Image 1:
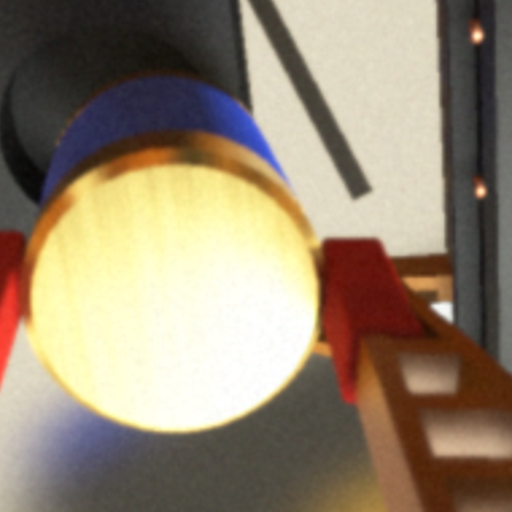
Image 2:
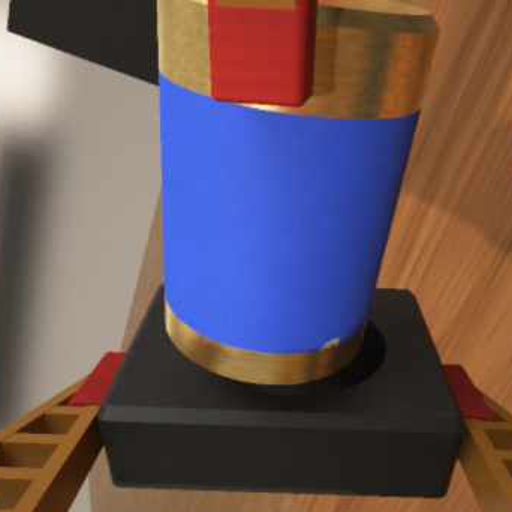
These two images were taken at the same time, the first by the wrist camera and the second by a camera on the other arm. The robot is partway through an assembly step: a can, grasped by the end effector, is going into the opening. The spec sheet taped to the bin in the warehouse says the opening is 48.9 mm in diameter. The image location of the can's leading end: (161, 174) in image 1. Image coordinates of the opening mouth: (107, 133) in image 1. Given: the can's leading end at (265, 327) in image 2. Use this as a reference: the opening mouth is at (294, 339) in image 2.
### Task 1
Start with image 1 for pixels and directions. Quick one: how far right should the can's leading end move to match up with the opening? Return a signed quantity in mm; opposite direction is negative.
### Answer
-12.6
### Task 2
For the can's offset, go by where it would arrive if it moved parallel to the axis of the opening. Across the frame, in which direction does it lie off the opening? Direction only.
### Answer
right
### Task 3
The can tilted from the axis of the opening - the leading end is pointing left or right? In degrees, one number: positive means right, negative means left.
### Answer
-2.2
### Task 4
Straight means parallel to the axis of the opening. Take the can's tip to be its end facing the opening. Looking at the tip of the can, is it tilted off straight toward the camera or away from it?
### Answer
Away
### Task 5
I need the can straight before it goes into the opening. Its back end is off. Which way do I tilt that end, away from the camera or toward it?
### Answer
Away from the camera.
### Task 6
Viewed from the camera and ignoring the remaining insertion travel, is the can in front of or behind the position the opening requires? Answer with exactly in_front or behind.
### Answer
behind
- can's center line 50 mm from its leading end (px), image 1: (170, 261)
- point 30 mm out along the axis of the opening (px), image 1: (96, 185)
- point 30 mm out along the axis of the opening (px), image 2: (299, 230)
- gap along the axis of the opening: 9.9 mm
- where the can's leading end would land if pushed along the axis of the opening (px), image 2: (264, 361)
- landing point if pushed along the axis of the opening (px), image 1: (161, 157)
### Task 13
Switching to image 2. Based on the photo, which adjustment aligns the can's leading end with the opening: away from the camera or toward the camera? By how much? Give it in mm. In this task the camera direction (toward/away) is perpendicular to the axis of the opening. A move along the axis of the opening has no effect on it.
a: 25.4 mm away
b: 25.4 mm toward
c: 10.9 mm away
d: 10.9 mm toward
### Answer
c
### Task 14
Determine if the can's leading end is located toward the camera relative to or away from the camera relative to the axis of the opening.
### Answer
toward
